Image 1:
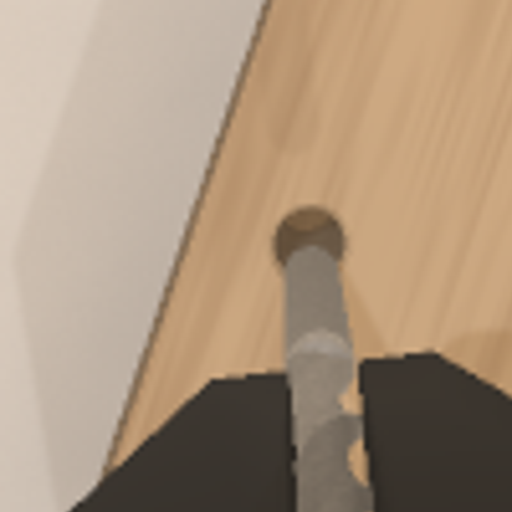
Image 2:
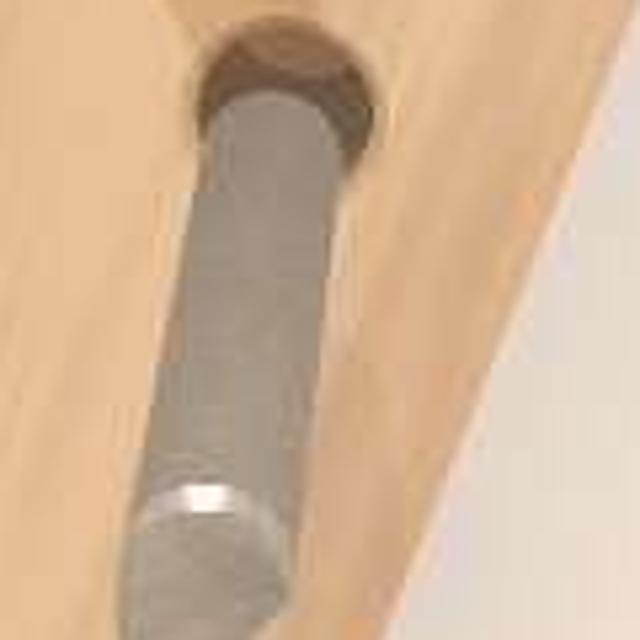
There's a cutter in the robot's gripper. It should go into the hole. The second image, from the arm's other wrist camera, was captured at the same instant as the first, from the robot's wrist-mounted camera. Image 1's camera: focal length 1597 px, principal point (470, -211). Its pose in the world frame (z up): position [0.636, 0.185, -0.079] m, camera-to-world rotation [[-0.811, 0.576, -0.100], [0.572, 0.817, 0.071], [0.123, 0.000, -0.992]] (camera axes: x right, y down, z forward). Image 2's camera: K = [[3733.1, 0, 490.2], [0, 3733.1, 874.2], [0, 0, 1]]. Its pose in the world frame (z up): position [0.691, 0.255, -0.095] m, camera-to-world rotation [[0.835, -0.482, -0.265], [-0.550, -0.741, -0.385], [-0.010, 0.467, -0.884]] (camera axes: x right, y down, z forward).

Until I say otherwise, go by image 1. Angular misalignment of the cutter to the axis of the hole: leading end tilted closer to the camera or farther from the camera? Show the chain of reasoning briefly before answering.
If it were straight, the cutter would be seen about 17° from end-on
It's seen about 12° from end-on
Its tail end leans 17 - 12 = 5° closer to the camera, so its leading end points farther from the camera
Answer: Farther
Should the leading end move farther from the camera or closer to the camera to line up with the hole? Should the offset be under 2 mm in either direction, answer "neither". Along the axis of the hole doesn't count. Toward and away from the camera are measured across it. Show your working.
Image 1: leading end at (311, 273), hole at (309, 245)
Image 2: leading end at (273, 153), hole at (283, 119)
Let g be the gap along the axis, d the offset away from image 1's camera, and s the offset to the right in image 1
s ≈ -0.1 mm
In image 1 it looks 2.7 mm out along the axis: 0.27 g + 0.96 d = 2.7
In image 2 it looks 1.3 mm out along the axis: 0.29 g - 0.92 d + 0.26 s = 1.3
Solving: g = 7.1 mm, d = 0.8 mm
Answer: neither
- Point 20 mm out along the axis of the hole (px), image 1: (314, 309)
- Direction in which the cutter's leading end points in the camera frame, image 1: [-0.12, 0.09, 0.99]
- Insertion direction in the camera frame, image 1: [-0.12, 0.00, 0.99]
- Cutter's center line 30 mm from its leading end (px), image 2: (216, 515)
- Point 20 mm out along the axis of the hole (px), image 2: (249, 282)
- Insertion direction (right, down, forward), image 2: [0.01, -0.47, 0.88]
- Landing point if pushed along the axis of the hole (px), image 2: (284, 100)
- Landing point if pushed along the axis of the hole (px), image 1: (309, 252)
